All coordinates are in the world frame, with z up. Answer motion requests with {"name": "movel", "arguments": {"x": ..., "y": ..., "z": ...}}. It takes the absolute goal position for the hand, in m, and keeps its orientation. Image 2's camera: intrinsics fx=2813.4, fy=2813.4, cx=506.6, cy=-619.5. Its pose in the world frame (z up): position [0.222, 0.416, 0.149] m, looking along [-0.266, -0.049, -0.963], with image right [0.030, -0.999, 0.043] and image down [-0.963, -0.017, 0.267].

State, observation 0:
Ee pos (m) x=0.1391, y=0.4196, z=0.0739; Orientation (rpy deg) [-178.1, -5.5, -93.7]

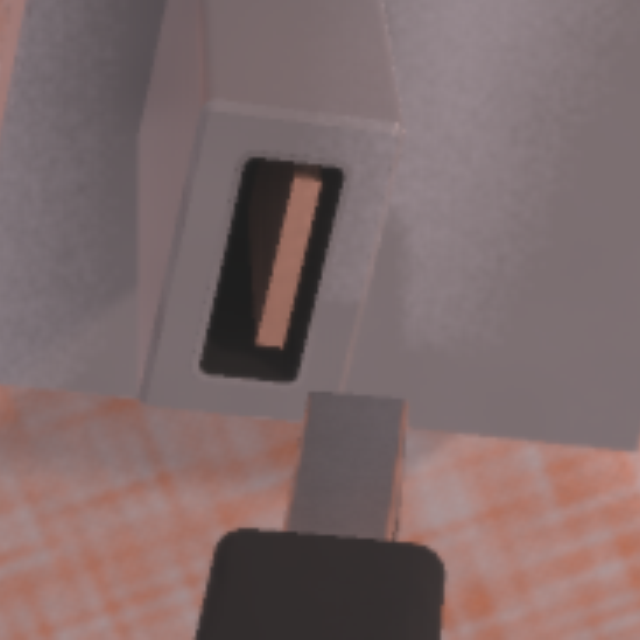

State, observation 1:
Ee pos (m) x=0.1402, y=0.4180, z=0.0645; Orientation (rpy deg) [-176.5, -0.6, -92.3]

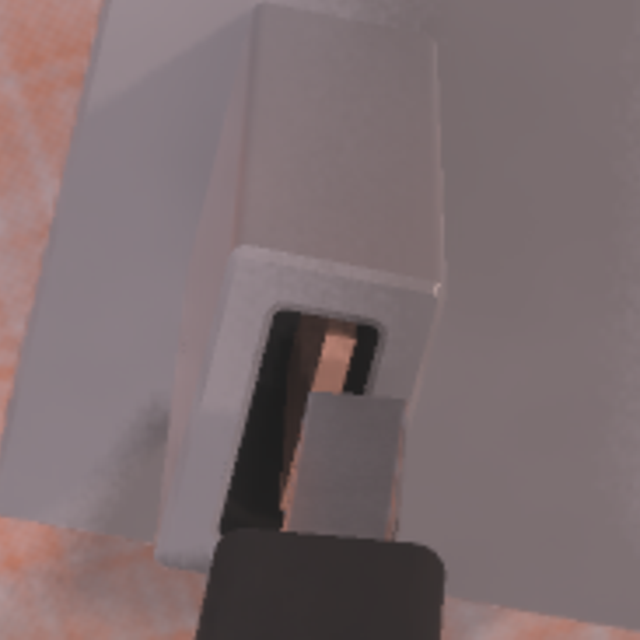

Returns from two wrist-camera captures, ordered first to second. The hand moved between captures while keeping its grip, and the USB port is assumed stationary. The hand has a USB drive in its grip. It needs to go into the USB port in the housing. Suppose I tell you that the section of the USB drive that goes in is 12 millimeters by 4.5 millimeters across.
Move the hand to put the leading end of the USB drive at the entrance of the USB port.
{"name": "movel", "arguments": {"x": 0.1412, "y": 0.4205, "z": 0.0605}}
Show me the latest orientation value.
[-176.5, -0.6, -92.3]
